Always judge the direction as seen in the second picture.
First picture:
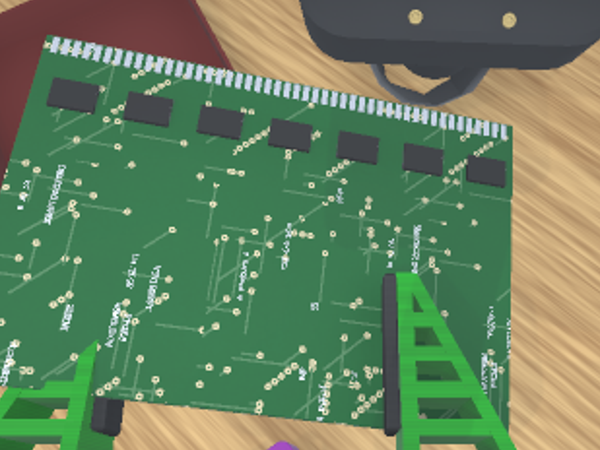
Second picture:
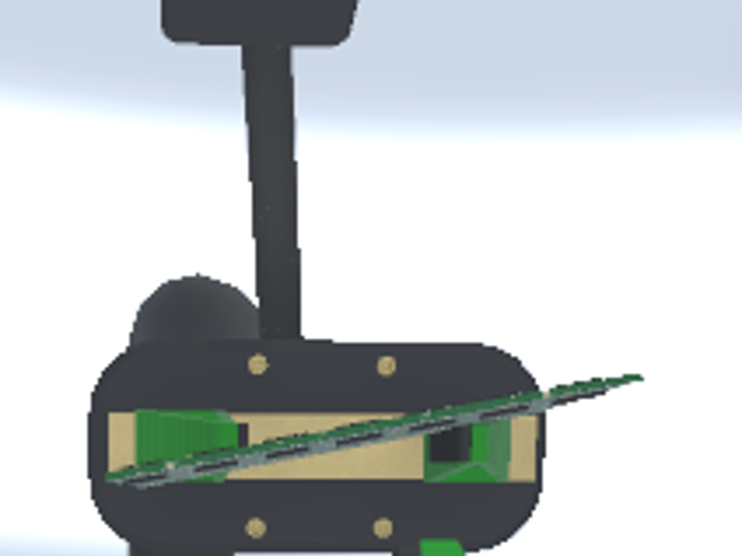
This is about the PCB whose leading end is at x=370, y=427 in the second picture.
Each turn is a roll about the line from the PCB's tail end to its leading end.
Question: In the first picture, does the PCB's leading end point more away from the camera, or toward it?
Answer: Away
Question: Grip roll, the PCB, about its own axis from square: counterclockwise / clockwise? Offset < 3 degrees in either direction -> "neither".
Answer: Counterclockwise
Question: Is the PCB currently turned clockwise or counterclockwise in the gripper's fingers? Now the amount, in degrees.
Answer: 11 degrees counterclockwise
